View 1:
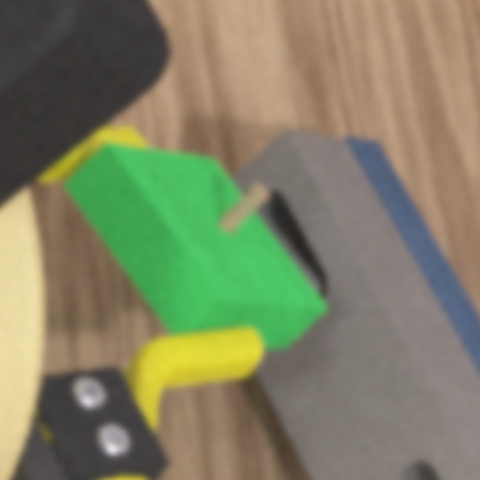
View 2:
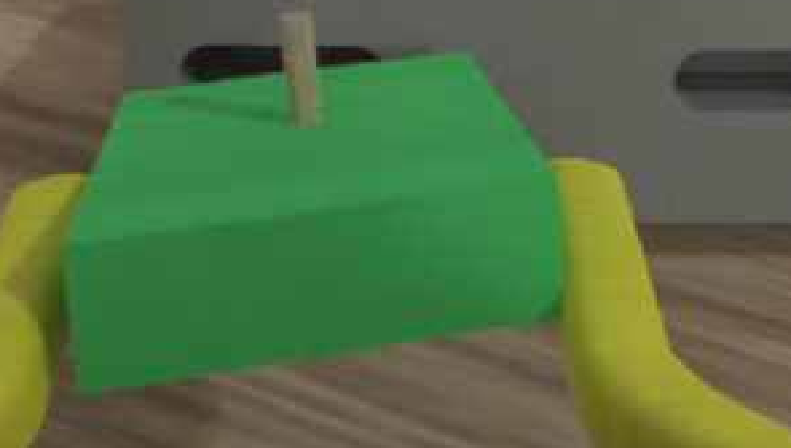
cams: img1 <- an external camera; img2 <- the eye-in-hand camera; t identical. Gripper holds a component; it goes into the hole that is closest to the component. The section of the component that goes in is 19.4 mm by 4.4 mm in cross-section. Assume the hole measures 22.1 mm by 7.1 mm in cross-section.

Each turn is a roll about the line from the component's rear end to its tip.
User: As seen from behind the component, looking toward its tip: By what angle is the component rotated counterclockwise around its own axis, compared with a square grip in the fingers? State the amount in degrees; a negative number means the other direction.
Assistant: 3.4

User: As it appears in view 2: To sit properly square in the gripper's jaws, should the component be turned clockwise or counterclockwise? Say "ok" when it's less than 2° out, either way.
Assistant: clockwise

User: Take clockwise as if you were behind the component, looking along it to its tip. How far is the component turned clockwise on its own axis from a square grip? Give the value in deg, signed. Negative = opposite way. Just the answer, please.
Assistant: -3.4

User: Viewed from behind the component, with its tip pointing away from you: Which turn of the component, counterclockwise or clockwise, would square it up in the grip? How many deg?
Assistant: clockwise, 3.4°
